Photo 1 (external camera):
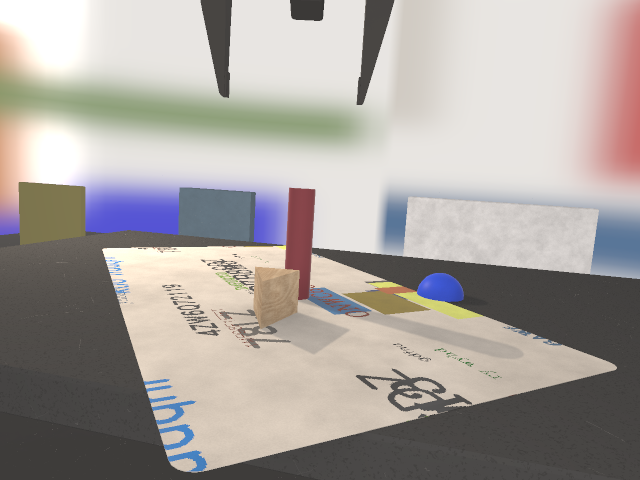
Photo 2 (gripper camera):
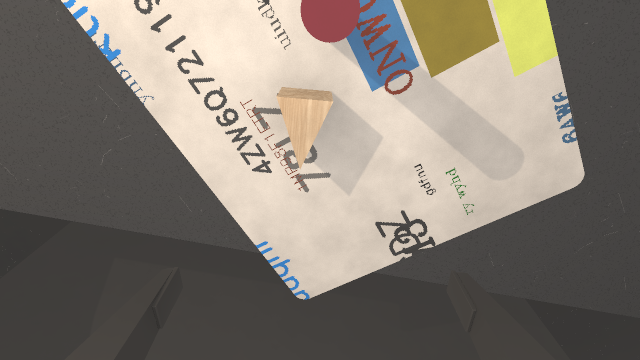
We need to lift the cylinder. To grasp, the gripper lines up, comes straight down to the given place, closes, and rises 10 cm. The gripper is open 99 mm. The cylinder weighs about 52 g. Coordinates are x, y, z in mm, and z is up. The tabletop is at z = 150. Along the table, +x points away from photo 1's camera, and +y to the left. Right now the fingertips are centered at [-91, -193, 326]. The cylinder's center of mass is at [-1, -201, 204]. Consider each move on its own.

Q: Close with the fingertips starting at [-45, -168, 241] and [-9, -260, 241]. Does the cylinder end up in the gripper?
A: No

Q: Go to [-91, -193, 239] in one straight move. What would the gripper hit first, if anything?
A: Nothing

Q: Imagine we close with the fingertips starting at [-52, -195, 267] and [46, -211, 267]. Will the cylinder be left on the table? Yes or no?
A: Yes

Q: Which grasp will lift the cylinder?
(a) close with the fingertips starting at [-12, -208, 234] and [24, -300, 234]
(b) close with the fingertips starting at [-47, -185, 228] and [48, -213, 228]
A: (b)

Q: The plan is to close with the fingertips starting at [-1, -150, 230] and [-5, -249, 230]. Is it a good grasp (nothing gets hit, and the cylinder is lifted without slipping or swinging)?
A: Yes

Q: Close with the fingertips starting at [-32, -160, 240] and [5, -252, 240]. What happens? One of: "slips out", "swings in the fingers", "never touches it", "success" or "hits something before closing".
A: slips out

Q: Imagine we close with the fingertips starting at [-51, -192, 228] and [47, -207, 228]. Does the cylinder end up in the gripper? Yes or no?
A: Yes

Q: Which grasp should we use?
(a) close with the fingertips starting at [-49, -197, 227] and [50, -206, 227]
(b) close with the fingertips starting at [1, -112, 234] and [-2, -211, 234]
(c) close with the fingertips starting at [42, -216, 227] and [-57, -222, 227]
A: (a)

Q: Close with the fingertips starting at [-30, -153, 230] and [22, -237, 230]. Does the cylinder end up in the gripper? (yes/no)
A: yes
